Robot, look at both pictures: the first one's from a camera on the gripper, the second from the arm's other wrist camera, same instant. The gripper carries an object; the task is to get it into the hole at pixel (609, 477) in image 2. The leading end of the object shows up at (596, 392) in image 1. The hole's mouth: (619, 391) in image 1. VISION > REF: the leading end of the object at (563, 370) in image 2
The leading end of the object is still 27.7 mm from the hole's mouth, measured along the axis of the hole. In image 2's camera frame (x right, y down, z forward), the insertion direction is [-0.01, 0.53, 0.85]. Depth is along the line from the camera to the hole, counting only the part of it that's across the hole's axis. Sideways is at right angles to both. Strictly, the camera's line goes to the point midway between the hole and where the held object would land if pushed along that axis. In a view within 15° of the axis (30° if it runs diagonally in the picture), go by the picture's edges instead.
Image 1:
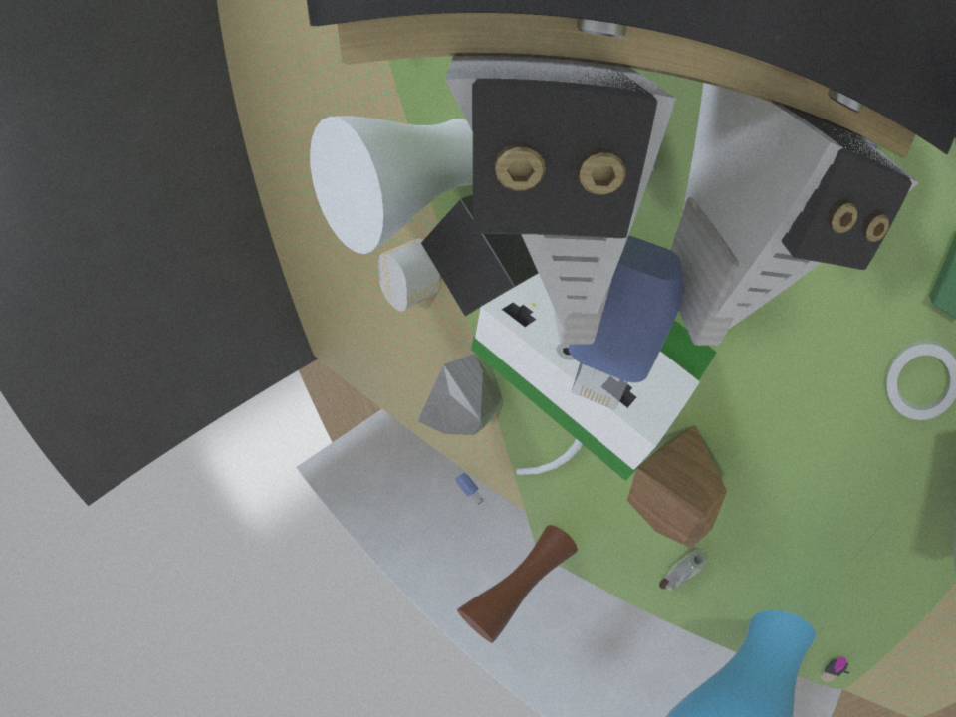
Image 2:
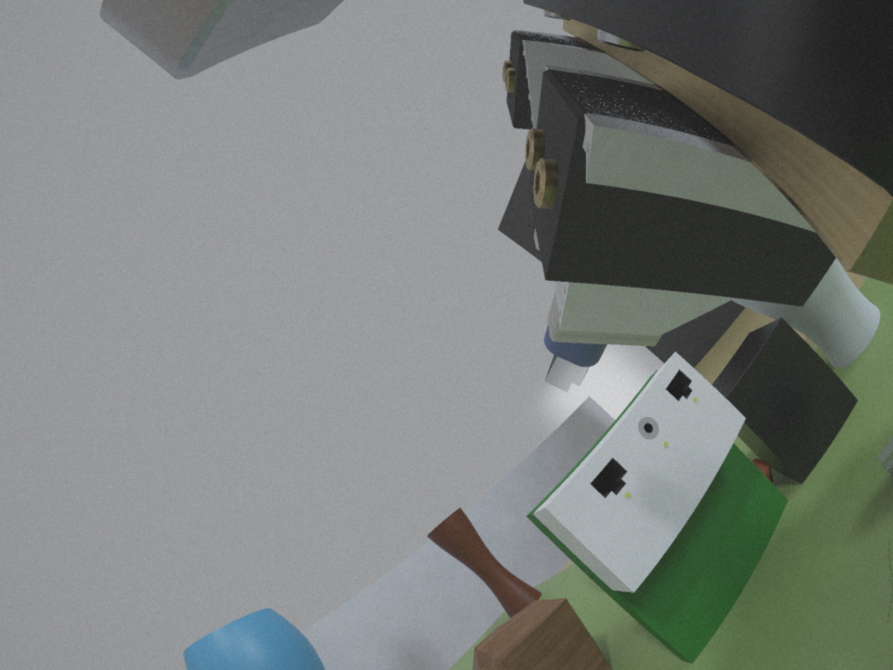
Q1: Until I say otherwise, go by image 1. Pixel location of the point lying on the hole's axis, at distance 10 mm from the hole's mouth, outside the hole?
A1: (630, 373)
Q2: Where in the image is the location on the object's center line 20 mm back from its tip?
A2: (617, 336)
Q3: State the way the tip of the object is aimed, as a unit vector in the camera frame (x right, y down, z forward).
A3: [0.00, 0.64, 0.77]
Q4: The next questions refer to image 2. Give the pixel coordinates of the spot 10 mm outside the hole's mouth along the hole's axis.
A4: (622, 470)
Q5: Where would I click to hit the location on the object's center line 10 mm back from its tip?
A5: (573, 347)
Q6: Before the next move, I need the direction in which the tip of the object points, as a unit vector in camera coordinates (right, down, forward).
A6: [0.00, 0.64, 0.77]
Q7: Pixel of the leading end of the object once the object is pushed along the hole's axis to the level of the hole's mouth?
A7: (540, 410)
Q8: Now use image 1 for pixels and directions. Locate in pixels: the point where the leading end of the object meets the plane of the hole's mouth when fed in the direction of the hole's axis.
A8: (564, 446)
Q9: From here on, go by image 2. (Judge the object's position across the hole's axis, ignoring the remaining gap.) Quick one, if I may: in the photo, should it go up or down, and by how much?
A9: Down, 23.9 mm
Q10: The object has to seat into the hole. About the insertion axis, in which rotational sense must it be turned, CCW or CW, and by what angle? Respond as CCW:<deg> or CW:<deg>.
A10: CW:17
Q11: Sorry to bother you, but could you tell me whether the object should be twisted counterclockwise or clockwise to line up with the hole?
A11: Clockwise
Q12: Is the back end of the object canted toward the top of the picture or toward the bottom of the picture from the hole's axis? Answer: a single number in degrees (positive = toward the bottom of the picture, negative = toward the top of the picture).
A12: -7
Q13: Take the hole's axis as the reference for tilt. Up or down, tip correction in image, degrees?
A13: Up 7°
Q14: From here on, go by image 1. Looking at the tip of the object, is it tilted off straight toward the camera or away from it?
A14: Away
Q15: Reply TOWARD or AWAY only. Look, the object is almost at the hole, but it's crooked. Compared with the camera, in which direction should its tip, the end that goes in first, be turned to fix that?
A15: TOWARD
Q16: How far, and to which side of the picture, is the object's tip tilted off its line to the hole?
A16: 5° to the right
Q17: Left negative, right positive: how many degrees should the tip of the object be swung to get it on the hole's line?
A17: -5°
